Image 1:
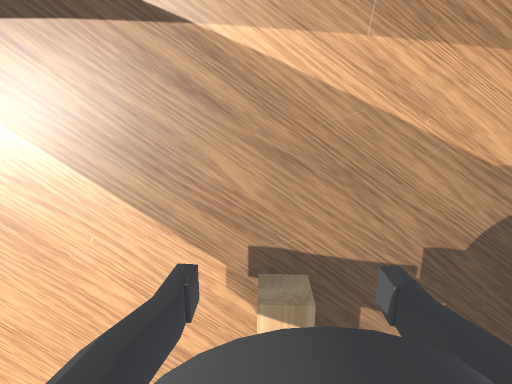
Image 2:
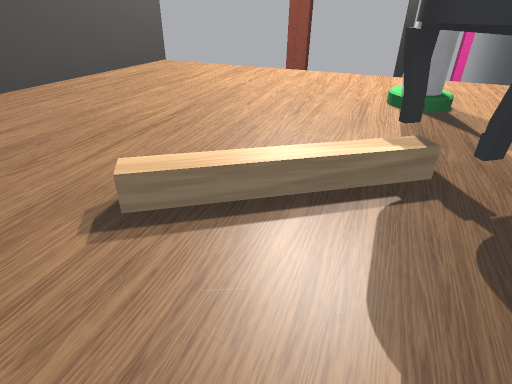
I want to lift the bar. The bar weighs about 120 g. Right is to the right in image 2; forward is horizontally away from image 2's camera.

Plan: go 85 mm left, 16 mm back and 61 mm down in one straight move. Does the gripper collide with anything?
Yes
